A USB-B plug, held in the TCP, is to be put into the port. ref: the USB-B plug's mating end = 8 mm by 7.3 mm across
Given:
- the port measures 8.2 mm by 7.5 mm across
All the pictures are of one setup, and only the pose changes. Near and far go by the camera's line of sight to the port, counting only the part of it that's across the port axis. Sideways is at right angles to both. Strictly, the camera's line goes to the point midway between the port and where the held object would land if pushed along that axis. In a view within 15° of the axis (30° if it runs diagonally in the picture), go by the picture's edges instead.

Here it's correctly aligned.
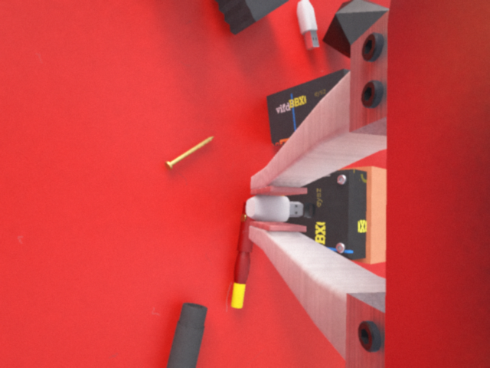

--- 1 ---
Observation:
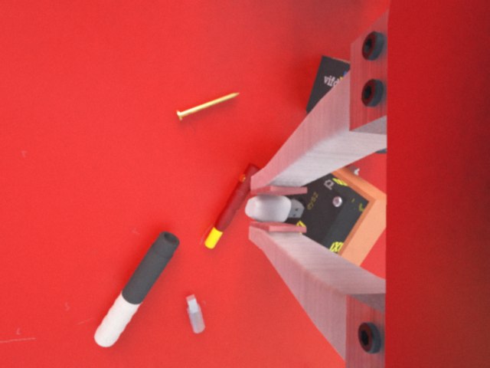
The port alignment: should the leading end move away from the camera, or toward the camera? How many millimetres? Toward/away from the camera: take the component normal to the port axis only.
3.3 mm away
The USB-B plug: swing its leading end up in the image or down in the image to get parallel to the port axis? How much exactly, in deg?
3 deg down
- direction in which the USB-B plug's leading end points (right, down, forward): [0.76, 0.07, 0.64]

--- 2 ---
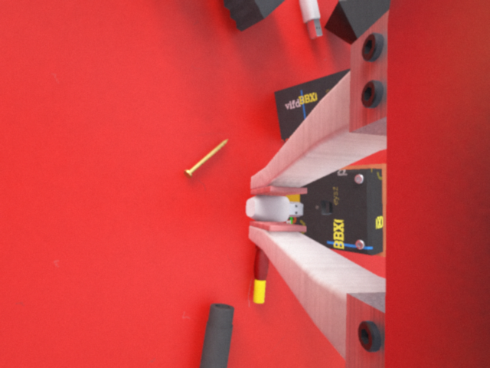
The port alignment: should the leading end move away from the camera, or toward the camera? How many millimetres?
3.8 mm toward
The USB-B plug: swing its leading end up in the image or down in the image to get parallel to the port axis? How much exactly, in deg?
6 deg up
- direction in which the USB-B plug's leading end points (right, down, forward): [0.76, 0.07, 0.64]

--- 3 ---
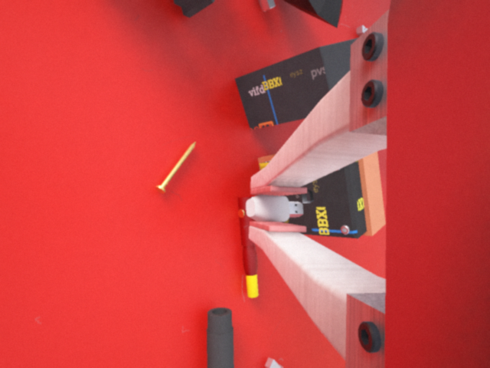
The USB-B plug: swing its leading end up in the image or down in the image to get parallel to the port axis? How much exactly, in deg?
18 deg up
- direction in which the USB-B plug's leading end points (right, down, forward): [0.76, 0.07, 0.64]

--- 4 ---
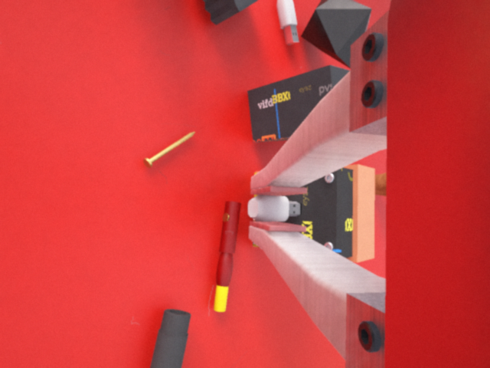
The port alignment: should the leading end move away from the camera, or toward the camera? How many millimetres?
0.1 mm toward
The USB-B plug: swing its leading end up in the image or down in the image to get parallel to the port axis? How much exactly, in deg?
0 deg
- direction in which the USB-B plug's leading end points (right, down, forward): [0.69, 0.06, 0.72]

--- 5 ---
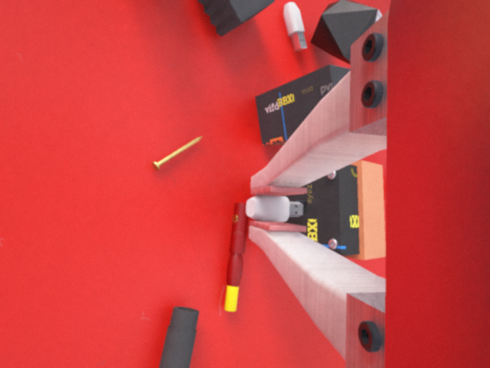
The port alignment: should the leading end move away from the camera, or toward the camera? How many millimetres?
1.2 mm away
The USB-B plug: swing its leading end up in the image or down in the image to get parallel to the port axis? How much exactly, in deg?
0 deg
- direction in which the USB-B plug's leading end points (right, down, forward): [0.76, 0.07, 0.64]

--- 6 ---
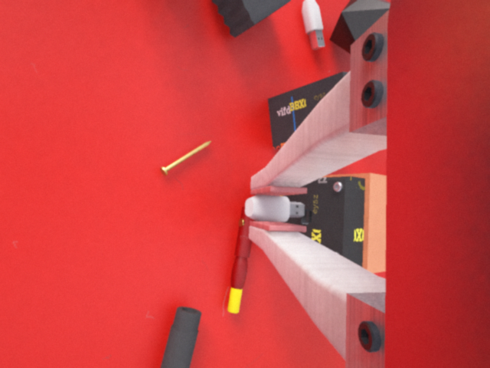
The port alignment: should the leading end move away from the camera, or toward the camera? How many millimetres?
0.9 mm away
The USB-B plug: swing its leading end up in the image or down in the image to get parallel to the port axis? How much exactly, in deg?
0 deg
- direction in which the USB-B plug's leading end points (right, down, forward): [0.80, 0.08, 0.59]

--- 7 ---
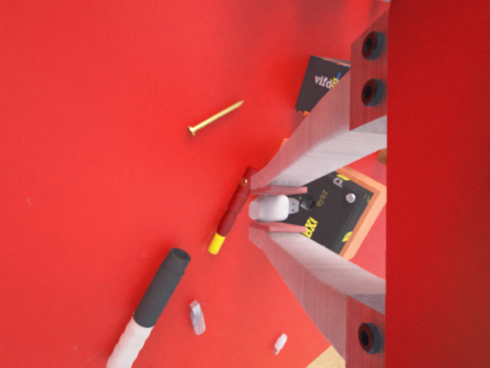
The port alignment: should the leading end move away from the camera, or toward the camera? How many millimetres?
0.1 mm away
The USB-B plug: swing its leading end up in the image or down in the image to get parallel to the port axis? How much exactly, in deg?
0 deg
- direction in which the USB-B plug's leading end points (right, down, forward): [0.65, -0.02, 0.76]
